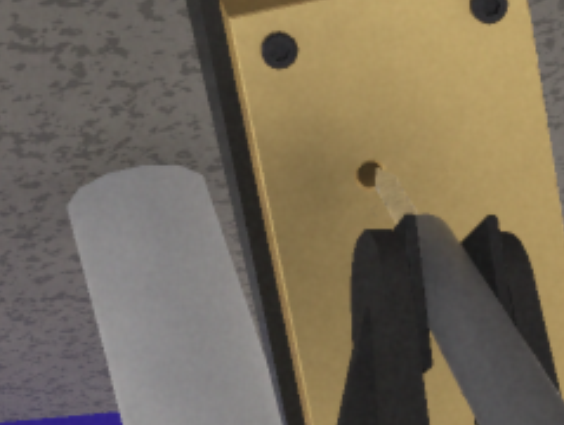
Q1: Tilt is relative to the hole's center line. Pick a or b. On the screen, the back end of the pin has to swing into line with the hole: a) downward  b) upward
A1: b
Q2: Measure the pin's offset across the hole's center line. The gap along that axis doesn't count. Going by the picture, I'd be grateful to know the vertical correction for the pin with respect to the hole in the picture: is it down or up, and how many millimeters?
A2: Down, 2.1 mm
